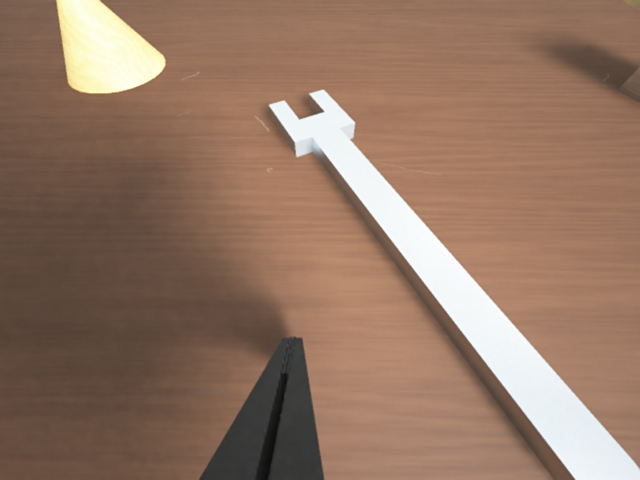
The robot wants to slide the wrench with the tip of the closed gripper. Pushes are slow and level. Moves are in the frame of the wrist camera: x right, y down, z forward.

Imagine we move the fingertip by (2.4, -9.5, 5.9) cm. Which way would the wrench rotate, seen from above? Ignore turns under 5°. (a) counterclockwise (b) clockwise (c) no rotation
b
